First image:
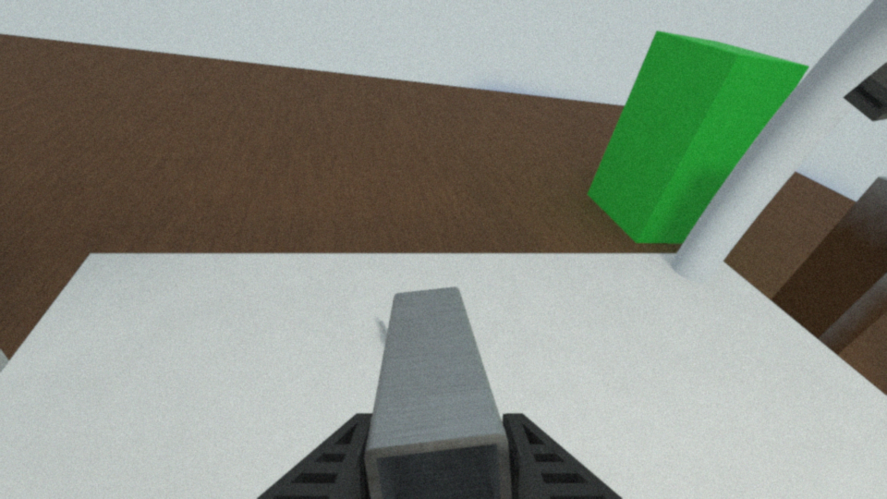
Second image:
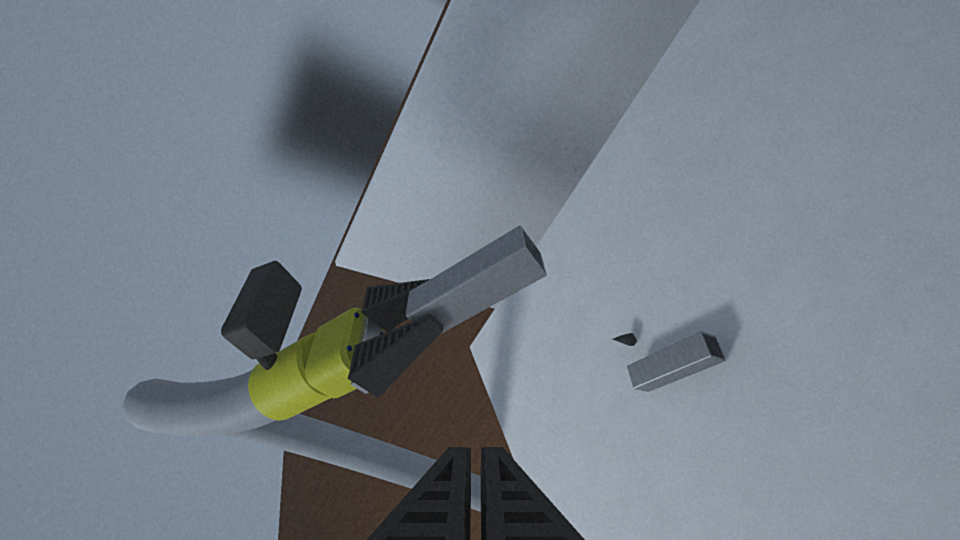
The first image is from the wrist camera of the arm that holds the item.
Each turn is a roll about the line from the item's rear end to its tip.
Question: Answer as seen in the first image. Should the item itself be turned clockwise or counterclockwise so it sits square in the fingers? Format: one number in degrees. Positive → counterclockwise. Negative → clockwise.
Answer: -5.6

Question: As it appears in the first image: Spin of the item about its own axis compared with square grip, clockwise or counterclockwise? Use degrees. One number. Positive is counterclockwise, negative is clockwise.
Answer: 5.6

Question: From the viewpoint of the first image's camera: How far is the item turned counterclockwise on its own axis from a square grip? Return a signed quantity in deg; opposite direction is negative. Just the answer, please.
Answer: 5.6
